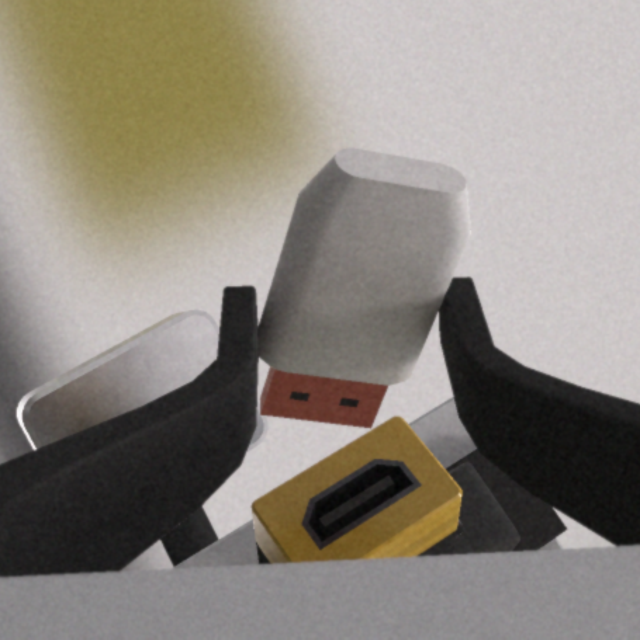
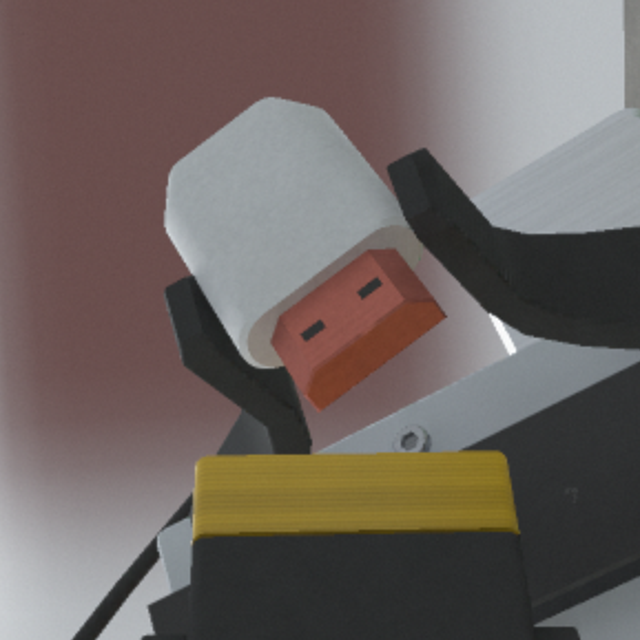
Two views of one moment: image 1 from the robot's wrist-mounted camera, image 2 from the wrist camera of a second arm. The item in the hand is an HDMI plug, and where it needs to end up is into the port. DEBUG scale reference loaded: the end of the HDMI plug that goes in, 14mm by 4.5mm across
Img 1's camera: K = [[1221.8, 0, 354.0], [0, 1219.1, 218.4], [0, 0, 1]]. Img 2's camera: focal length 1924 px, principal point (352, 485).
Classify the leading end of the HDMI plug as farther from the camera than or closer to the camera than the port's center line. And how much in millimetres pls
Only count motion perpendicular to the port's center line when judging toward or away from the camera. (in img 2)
6 mm closer
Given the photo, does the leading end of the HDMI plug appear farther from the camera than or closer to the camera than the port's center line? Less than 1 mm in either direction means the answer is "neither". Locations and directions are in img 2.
Closer
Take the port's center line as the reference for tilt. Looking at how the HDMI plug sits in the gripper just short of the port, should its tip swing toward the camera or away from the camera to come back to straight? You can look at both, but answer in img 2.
Its tip should swing 3° toward the camera.
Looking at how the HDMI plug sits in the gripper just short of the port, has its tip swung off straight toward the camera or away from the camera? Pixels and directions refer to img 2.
Its tip has swung 3° away from the camera.
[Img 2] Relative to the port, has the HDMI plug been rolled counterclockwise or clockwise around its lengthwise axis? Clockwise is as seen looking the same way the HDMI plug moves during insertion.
Clockwise
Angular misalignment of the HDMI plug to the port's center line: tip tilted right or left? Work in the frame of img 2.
Right
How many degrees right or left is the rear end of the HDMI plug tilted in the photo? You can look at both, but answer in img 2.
19° left.
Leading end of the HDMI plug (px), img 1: (314, 409)
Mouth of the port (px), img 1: (357, 497)
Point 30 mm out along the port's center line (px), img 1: (358, 373)
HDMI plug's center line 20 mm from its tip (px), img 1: (357, 291)
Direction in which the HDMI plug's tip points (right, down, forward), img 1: [-0.26, 0.77, 0.58]
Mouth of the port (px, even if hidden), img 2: (350, 524)
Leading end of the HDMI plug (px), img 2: (372, 351)
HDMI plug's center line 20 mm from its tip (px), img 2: (291, 236)
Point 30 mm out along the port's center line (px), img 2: (338, 323)
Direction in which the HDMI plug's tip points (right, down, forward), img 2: [0.37, 0.59, -0.72]
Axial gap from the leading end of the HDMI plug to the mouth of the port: 17 mm
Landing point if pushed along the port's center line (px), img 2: (381, 467)
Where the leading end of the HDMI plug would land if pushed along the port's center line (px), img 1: (317, 474)
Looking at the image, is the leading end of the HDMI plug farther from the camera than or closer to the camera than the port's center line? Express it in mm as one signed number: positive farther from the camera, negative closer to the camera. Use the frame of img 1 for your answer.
4
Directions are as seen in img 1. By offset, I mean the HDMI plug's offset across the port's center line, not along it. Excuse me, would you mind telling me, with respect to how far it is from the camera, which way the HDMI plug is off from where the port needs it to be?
Too far from the camera
